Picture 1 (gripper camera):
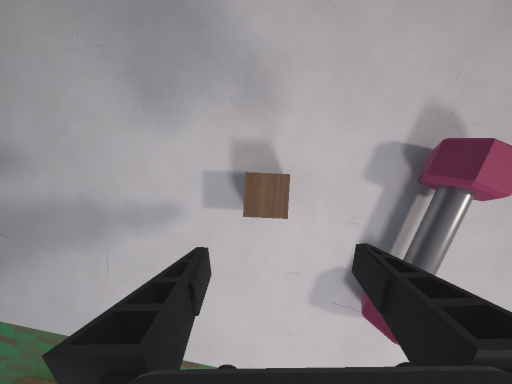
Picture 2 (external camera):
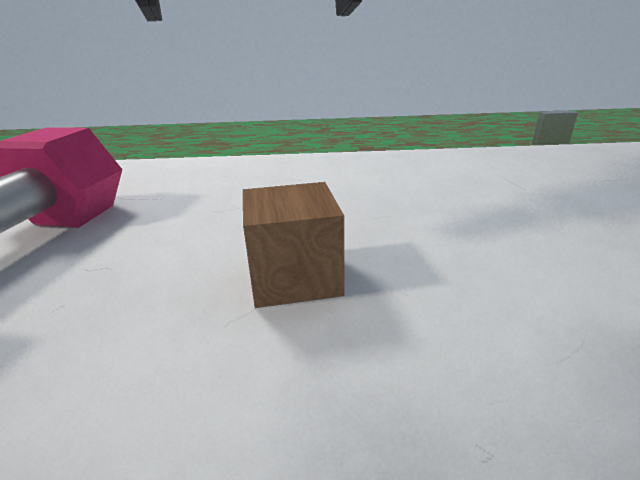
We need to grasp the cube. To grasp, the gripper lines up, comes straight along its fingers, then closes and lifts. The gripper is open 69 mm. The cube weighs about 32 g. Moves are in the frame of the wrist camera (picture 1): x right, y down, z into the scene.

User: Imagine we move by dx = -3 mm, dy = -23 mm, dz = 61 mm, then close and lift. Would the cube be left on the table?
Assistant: Yes
